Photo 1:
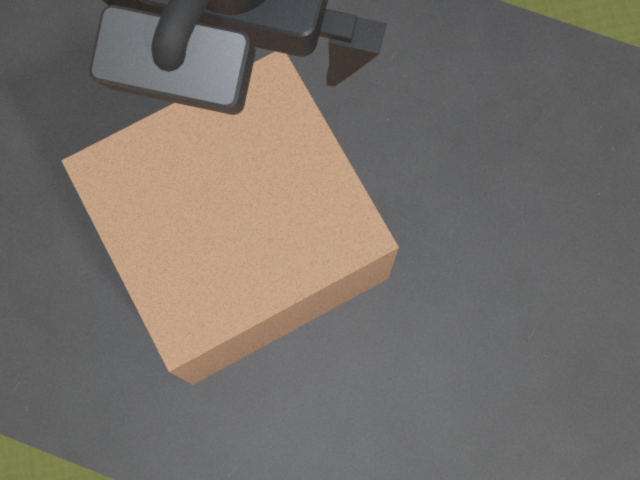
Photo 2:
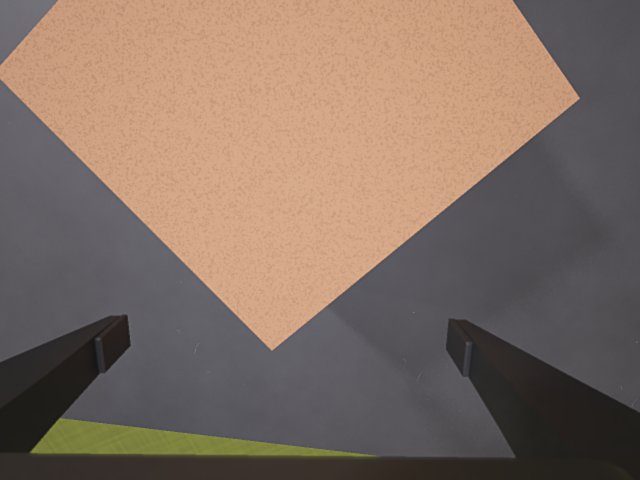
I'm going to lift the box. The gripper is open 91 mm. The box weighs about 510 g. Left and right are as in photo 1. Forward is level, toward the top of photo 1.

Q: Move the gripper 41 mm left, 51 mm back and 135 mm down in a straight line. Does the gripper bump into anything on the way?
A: Yes.
